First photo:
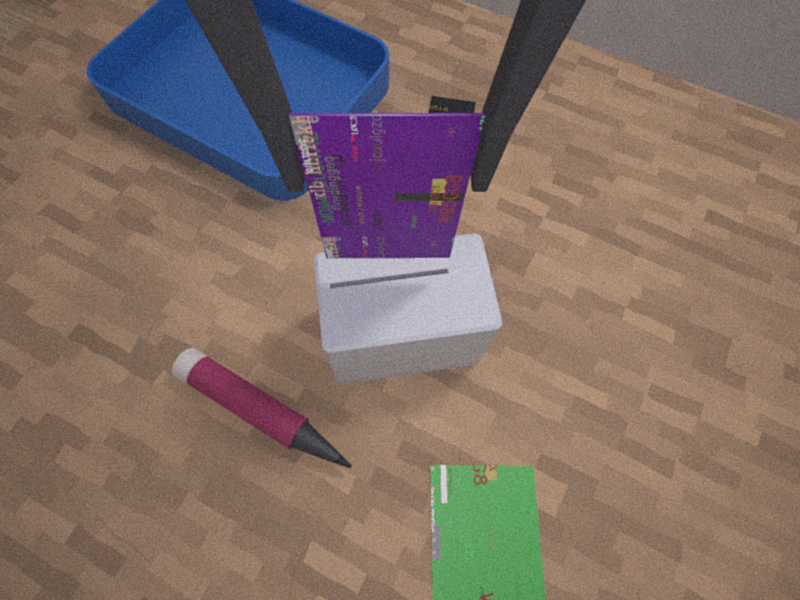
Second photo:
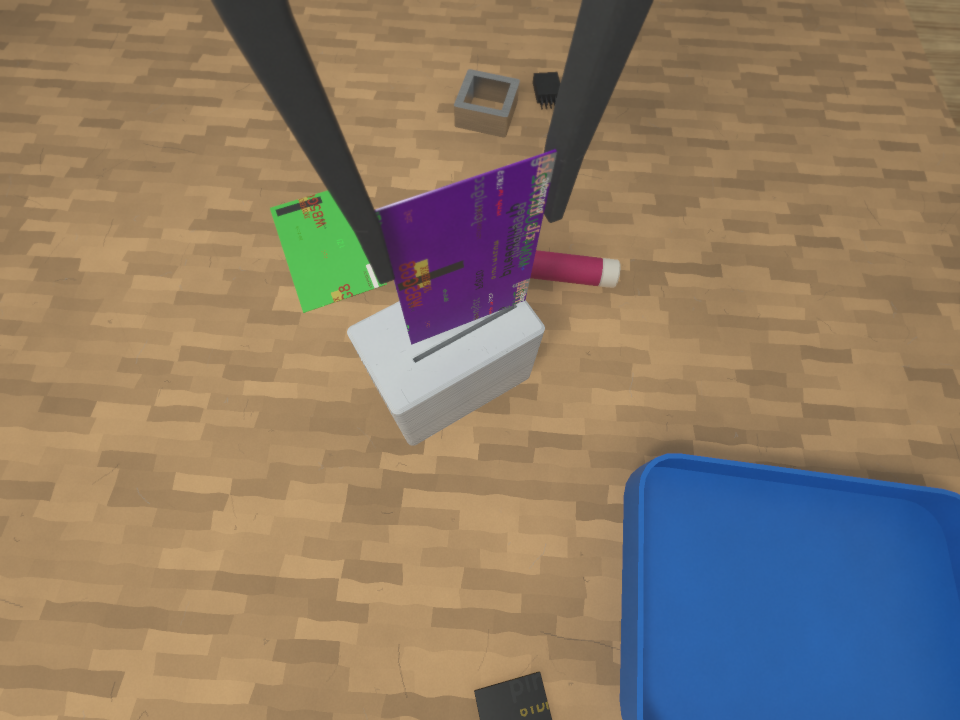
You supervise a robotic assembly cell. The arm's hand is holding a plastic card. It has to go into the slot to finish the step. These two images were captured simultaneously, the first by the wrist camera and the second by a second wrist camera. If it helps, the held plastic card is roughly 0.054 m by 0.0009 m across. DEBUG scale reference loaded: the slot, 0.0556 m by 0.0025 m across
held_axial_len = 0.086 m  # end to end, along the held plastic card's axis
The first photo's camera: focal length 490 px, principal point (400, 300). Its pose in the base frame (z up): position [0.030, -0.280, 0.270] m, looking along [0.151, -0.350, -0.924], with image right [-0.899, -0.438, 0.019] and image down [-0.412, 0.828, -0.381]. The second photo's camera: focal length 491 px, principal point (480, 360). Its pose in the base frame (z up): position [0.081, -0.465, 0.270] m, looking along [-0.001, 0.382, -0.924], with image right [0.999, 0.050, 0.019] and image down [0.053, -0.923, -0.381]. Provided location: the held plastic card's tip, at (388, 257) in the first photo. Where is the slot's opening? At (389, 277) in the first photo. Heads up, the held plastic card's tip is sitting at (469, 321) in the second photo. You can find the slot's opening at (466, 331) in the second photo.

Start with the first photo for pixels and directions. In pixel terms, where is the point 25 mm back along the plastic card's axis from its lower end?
(388, 228)
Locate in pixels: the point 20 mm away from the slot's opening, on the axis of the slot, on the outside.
(389, 257)
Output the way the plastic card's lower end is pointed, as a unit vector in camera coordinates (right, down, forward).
[-0.02, 0.38, 0.92]
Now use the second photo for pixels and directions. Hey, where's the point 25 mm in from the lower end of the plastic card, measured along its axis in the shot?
(469, 292)
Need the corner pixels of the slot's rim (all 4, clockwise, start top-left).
(412, 358), (514, 302), (517, 306), (415, 362)
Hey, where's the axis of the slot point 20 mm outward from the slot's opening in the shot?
(465, 311)
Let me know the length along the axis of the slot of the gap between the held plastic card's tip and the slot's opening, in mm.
15.0 mm
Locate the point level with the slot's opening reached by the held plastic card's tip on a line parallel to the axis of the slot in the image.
(469, 336)
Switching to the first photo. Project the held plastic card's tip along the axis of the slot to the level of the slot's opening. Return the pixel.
(388, 272)
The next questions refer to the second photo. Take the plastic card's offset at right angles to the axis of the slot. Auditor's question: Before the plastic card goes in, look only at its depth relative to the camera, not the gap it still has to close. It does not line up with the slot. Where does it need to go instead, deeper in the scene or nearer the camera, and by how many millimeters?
Deeper in the scene, 2.4 mm
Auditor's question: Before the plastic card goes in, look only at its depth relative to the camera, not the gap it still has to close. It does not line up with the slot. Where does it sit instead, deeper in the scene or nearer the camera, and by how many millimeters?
Nearer the camera, 2.4 mm
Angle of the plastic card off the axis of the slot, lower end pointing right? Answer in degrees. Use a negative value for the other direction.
0.0
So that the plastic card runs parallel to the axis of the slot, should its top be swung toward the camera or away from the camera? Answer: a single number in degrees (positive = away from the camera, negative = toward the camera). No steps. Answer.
0.0
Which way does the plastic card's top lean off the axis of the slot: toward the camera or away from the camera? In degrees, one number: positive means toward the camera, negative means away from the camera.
0.0
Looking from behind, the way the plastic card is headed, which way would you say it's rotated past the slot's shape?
Clockwise.
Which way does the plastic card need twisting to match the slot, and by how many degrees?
Counterclockwise, 7.7°
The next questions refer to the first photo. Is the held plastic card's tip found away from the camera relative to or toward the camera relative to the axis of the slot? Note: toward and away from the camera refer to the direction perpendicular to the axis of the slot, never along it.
Away
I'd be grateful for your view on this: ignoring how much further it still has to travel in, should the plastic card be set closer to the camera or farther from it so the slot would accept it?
closer
